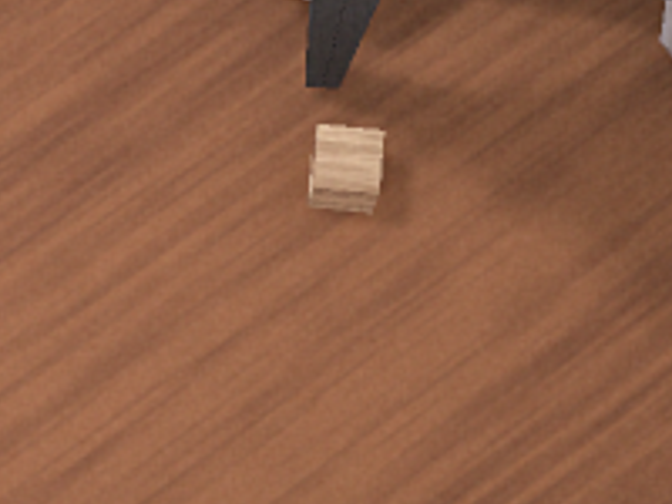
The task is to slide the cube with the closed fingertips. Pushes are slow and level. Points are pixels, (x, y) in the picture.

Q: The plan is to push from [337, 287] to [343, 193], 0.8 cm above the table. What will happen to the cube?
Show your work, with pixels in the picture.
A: In the picture, it goes mostly up.
The center of mass is at [345, 169].
The push's line passes through the center of mass.
Pushing up, through the center of mass, slides it with almost no turn.
Answer: It slides along with almost no turn.
